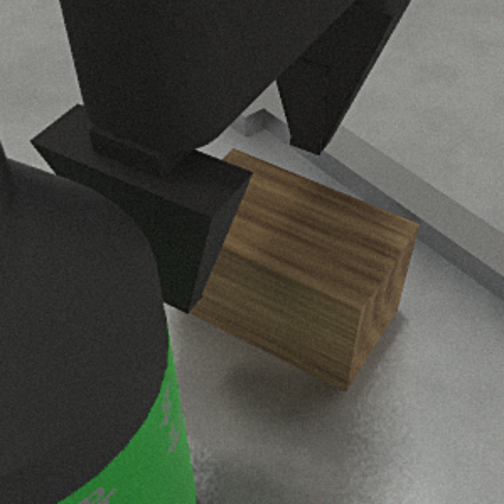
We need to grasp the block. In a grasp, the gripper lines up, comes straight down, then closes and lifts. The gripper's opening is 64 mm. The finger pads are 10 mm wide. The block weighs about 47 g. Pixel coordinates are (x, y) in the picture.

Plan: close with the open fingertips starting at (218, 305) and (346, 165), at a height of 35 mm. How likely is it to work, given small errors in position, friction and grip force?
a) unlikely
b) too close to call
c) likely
b
